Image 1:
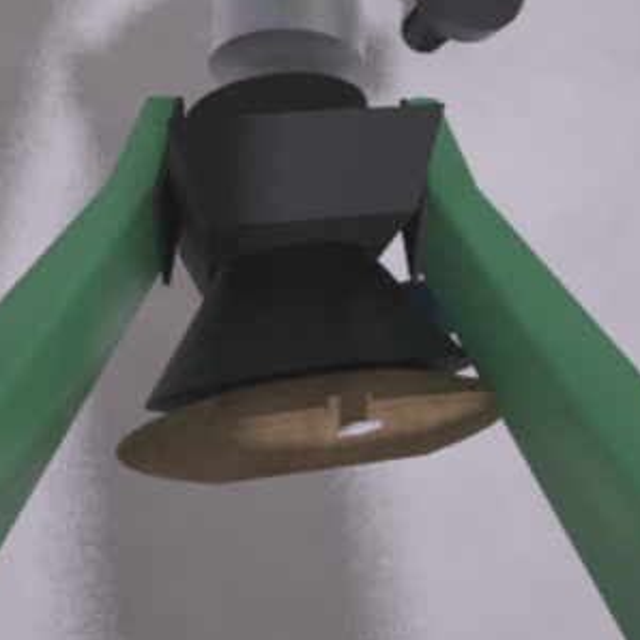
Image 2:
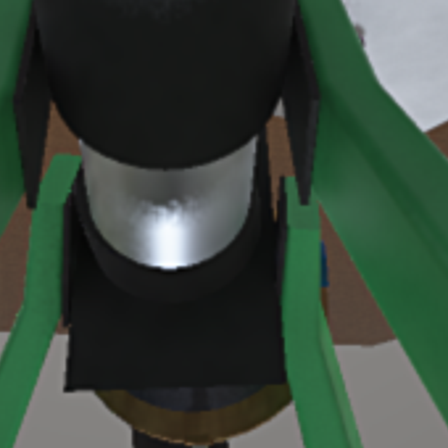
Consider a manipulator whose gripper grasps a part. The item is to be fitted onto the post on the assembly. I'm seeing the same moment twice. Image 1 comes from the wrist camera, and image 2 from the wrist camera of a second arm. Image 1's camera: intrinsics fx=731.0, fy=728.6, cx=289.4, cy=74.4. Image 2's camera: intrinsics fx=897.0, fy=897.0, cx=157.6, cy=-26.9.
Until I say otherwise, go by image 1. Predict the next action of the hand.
Tilt the part's tail end 7.5° to the left, pivoting on its leading end. Shift the part 1.5 mm to the right and 5.5 mm nearer to the camera. Then guide it straight on.

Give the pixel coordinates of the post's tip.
[286, 69]

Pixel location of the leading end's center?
[276, 116]

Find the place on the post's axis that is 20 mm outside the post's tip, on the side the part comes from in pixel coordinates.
[285, 185]

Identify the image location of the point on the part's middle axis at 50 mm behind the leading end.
[318, 449]

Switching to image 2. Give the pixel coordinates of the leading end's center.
[163, 178]

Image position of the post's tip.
[169, 190]

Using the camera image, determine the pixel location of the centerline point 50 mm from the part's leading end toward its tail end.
[198, 308]

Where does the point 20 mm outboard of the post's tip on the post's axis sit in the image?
[170, 248]

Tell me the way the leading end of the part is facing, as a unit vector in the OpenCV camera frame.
[-0.15, -0.70, -0.70]

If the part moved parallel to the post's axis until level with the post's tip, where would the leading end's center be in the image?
[163, 159]

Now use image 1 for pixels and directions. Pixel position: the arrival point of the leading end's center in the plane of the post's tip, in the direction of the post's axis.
[277, 84]

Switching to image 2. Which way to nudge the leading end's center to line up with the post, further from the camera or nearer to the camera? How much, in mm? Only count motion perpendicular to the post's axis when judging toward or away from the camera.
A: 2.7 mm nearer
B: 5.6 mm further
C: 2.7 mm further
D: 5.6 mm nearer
D

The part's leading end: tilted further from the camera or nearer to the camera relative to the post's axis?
further

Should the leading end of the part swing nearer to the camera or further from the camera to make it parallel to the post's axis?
nearer
